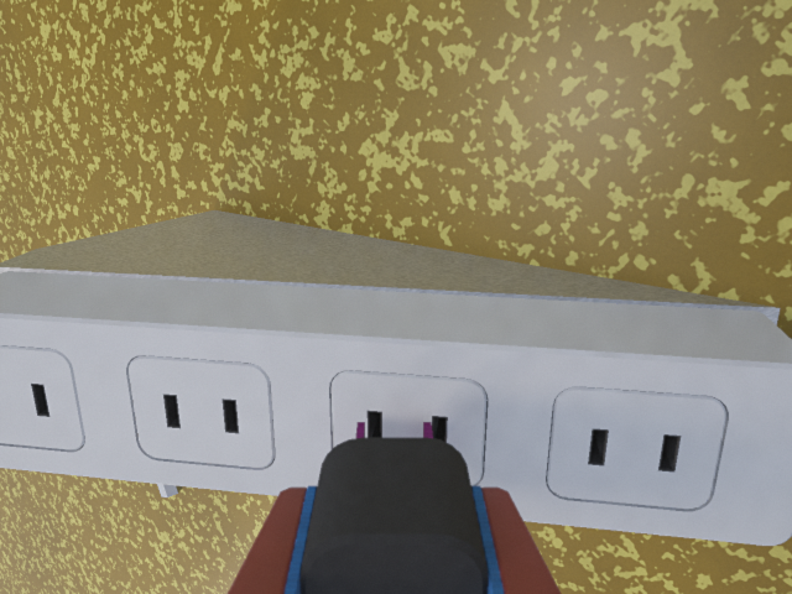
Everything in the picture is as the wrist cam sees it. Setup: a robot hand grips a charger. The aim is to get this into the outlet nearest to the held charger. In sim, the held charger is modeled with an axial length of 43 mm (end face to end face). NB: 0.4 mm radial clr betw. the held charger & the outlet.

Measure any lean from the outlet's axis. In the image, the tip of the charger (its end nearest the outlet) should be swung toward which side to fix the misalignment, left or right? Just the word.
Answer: right
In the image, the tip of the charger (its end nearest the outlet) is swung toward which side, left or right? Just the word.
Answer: left
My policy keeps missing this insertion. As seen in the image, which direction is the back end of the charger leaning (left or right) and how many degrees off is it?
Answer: Right, 8.2 degrees
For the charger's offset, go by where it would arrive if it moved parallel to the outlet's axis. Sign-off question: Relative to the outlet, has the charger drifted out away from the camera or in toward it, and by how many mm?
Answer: Out away from the camera, 1.0 mm
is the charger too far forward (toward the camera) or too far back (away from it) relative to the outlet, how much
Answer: too far back, 1.0 mm
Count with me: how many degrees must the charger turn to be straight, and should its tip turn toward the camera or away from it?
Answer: 3.9 degrees, toward the camera.
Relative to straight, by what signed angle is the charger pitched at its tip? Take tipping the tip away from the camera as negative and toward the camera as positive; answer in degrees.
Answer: -3.9°
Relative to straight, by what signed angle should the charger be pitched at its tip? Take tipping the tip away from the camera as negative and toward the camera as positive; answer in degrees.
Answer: +3.9°
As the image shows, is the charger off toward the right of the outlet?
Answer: No
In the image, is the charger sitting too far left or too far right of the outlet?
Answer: Left
